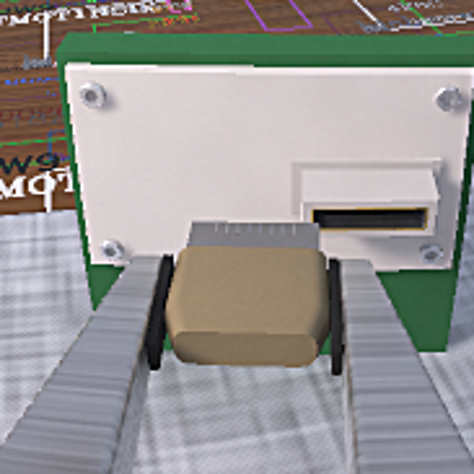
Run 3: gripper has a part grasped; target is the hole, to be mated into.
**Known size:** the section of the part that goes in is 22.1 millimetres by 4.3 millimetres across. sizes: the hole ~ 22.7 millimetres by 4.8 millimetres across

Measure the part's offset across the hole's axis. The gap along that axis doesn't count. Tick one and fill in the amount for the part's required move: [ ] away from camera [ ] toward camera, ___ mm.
Away from camera, 11 mm

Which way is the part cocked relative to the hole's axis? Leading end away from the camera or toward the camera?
Away

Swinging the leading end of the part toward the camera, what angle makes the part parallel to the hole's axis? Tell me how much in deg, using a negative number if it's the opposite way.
4

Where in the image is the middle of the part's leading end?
(255, 232)

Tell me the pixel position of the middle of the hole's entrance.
(369, 219)

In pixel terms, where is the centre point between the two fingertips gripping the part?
(251, 269)

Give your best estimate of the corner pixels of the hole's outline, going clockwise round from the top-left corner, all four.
(313, 209), (426, 208), (424, 227), (313, 229)

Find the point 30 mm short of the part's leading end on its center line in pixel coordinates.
(245, 341)

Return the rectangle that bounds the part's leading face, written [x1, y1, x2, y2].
[192, 220, 319, 242]

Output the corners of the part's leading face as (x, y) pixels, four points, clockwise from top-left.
(192, 220), (319, 222), (318, 242), (193, 240)

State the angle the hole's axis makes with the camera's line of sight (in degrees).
36 degrees

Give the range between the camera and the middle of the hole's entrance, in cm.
16.4 cm

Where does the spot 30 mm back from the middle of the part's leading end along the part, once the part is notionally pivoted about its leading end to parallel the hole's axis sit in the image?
(246, 351)

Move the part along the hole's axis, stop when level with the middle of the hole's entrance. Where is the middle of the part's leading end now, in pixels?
(259, 178)
